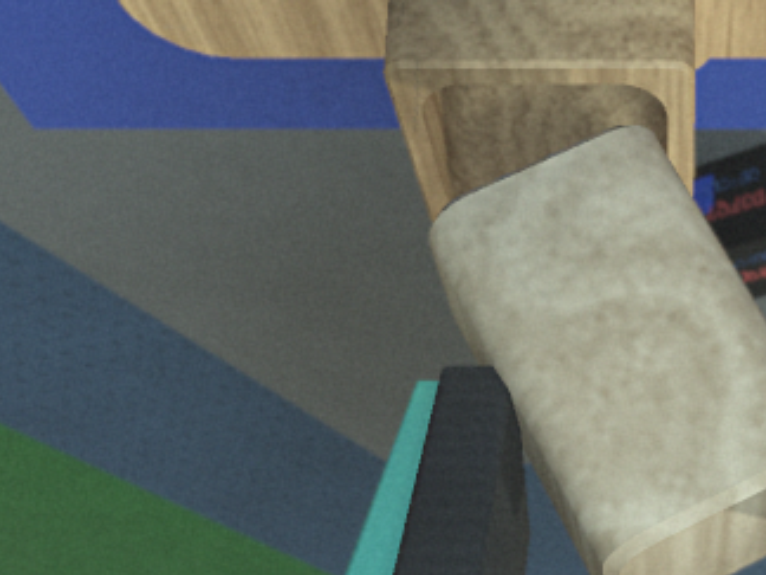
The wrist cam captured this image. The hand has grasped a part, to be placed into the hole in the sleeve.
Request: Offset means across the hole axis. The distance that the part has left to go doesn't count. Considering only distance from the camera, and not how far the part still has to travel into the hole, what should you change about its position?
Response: Move it farther from the camera

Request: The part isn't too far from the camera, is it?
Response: No, it isn't.

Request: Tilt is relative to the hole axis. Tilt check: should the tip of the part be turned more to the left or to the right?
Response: right

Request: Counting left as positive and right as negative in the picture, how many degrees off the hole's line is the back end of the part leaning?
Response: -27°
